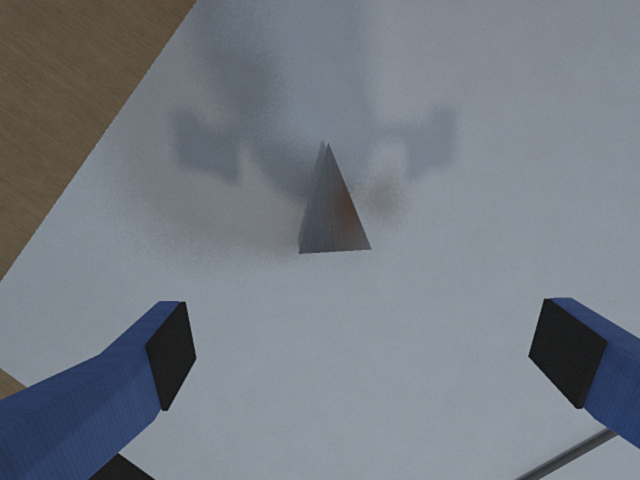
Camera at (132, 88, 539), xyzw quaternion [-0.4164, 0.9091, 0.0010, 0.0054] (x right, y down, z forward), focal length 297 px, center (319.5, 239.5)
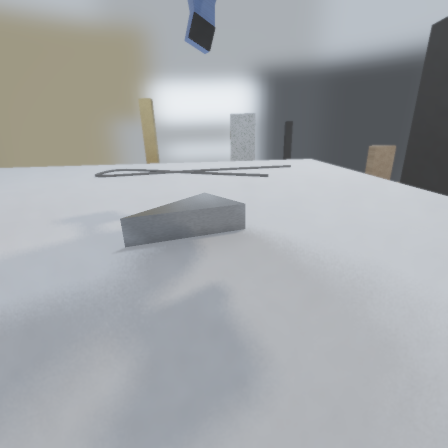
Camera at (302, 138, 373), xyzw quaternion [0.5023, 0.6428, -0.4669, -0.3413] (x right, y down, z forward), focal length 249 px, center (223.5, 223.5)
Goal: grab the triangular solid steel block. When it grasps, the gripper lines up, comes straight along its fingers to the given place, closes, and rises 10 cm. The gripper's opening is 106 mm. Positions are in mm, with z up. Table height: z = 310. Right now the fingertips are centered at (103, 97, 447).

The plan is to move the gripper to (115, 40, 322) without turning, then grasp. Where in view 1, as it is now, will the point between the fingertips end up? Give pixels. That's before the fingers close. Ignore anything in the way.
(387, 215)

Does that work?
No.

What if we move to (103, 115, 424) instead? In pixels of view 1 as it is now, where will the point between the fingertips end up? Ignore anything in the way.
(318, 342)

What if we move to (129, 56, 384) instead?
(373, 205)
